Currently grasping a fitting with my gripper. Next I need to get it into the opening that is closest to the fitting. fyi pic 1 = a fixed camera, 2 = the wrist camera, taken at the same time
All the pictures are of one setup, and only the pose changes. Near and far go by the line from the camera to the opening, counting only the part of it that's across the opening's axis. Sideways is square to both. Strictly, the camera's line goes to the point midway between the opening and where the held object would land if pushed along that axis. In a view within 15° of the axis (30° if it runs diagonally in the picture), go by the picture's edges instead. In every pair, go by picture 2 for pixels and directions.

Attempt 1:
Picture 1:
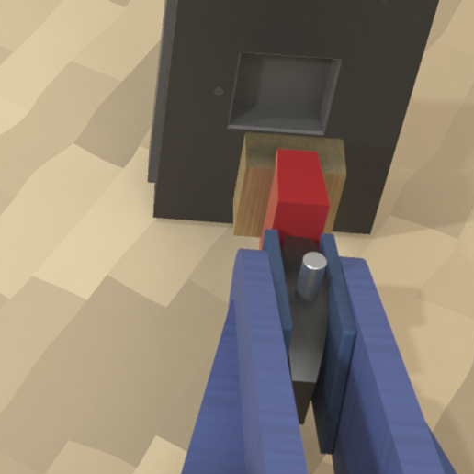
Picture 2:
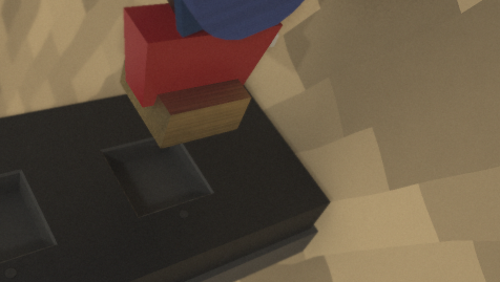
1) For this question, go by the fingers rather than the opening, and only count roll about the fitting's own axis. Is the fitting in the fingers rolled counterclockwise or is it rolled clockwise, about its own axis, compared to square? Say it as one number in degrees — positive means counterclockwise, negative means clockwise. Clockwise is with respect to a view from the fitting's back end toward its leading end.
0

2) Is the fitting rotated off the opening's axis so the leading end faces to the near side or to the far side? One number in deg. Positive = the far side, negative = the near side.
0

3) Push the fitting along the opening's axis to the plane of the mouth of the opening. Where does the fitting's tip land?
x=157, y=171

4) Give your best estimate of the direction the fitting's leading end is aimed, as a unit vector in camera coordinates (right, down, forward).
[-0.33, 0.59, 0.74]

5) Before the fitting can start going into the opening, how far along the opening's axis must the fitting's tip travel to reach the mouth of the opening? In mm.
21.6 mm

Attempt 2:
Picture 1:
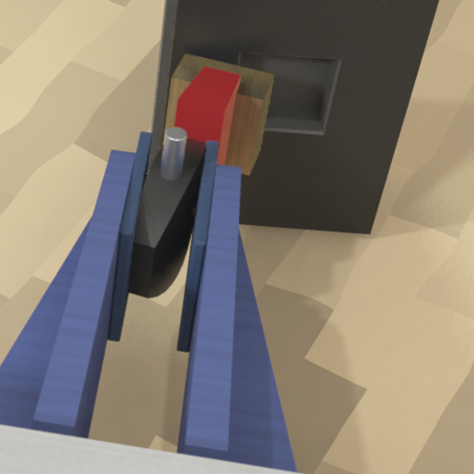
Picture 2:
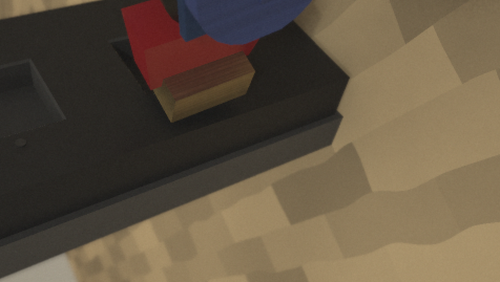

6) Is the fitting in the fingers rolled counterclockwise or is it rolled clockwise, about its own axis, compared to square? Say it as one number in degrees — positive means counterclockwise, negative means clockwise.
0

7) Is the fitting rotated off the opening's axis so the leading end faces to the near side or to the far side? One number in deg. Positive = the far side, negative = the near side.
17

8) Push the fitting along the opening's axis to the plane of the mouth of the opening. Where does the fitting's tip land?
x=187, y=90

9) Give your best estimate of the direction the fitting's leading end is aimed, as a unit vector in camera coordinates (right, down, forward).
[-0.23, 0.36, 0.90]

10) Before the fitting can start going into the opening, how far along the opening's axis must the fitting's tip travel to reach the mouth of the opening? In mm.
4.1 mm

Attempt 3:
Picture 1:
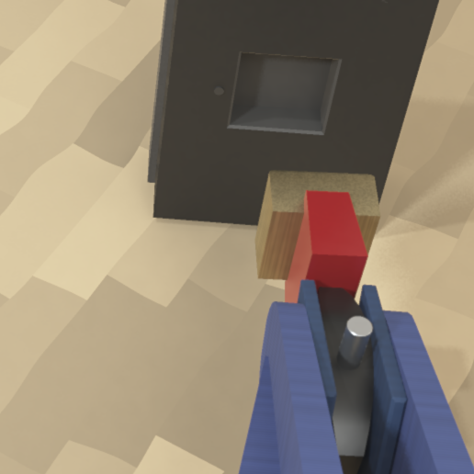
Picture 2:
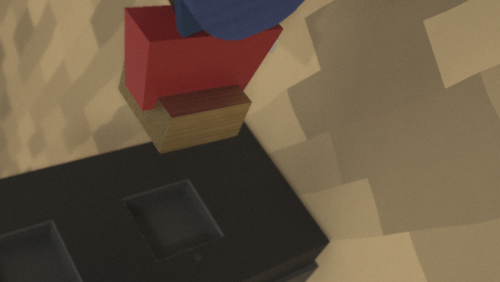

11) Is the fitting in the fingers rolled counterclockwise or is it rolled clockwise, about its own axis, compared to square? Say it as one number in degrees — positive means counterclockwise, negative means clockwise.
0

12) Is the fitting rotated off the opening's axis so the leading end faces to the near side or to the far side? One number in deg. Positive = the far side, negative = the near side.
-3

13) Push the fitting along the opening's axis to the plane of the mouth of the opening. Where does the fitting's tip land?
x=144, y=216

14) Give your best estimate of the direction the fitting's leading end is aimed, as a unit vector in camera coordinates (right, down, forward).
[-0.34, 0.63, 0.70]

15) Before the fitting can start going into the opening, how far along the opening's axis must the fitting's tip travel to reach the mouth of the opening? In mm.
38.1 mm

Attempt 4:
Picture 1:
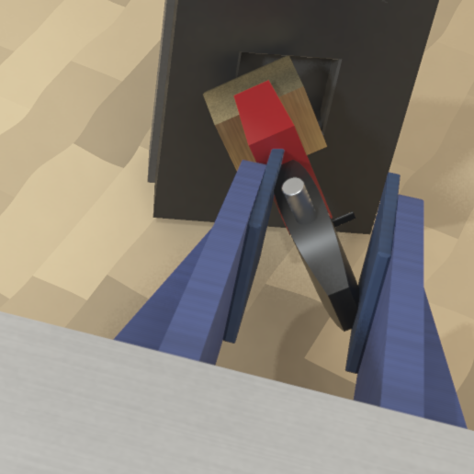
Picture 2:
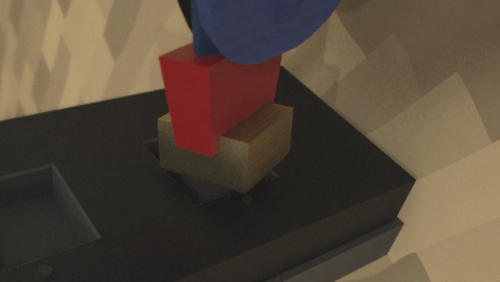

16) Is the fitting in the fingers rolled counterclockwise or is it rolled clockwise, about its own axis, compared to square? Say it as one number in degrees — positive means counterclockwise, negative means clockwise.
25

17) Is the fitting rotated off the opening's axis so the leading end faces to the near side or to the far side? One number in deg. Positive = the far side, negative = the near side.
-11

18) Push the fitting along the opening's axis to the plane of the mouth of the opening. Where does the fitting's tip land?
x=224, y=174

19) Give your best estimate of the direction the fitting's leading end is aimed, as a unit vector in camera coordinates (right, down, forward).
[-0.04, 0.87, 0.50]

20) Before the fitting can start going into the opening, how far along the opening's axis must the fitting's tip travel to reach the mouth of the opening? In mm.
3.3 mm

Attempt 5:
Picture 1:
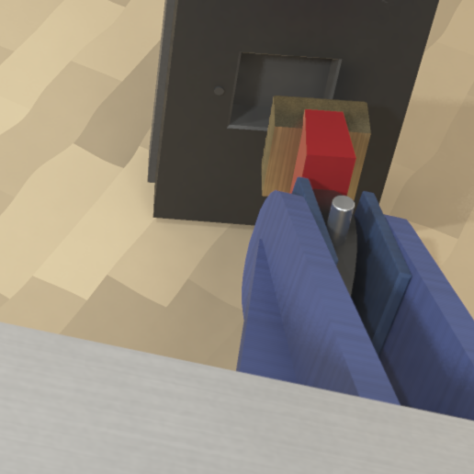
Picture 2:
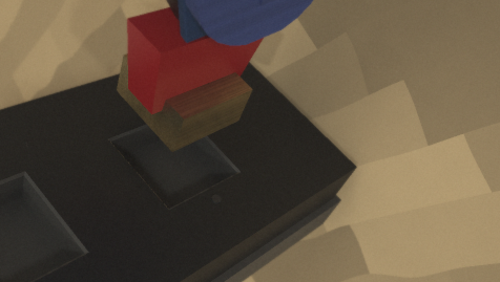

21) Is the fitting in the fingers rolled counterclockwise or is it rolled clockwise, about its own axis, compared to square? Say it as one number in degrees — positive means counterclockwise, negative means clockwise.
11

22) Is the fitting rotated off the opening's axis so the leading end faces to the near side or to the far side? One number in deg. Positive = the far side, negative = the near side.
2

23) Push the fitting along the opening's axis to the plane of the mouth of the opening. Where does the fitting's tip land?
x=170, y=130

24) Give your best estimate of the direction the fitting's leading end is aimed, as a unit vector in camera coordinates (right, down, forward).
[-0.33, 0.59, 0.74]

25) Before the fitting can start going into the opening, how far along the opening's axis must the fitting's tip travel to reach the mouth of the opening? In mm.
6.8 mm

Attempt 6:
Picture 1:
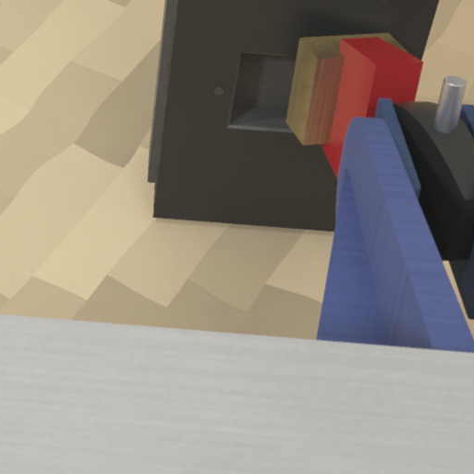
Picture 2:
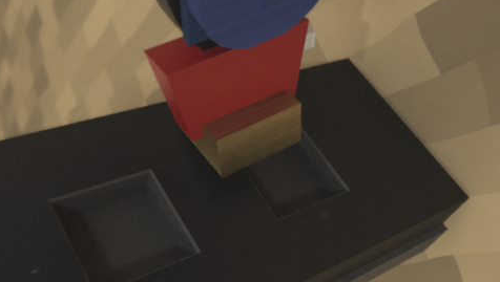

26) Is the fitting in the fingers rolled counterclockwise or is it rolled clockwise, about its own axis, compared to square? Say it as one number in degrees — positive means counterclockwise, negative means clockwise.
0

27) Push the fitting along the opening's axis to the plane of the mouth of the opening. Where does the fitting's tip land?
x=233, y=150

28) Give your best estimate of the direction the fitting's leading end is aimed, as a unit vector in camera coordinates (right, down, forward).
[0.06, 0.69, 0.72]

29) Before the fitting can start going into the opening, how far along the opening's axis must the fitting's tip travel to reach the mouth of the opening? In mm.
4.5 mm
